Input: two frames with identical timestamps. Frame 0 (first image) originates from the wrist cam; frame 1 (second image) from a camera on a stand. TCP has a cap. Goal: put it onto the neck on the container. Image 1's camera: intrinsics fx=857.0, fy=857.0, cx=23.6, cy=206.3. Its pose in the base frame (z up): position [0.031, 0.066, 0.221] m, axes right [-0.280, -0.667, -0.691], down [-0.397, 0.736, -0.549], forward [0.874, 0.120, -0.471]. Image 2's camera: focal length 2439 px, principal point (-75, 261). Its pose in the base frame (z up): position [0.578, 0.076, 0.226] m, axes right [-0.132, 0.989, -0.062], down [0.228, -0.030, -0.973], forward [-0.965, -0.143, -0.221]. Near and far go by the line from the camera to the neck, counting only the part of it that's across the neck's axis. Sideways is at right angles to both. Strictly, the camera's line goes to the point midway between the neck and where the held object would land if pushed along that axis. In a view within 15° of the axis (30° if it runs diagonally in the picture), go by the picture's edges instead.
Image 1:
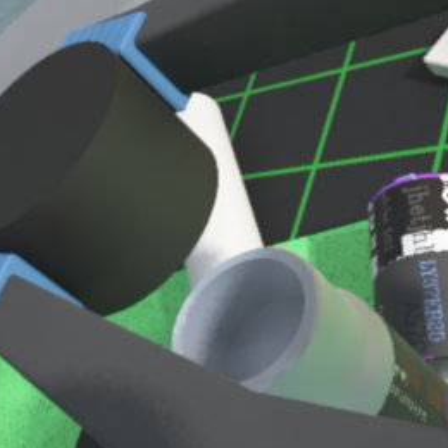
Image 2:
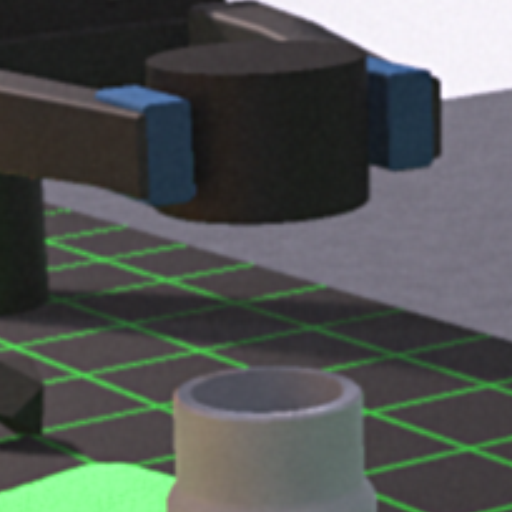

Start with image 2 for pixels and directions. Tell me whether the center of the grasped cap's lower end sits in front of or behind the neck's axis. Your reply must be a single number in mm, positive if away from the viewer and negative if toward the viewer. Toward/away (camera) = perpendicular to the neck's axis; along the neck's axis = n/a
0
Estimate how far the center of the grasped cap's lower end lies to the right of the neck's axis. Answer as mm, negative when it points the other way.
0
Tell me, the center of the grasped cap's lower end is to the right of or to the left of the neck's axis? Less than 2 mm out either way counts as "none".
none
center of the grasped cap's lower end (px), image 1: (127, 223)
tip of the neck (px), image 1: (240, 319)
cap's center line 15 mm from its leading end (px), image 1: (69, 173)
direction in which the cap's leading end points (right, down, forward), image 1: [0.69, 0.55, 0.47]
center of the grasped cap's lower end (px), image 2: (260, 202)
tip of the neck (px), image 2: (266, 390)
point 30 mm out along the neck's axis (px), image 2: (261, 226)
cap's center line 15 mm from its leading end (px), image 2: (257, 117)
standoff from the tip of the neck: 34 mm
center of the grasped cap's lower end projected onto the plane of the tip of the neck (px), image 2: (266, 390)
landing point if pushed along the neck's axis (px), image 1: (240, 319)
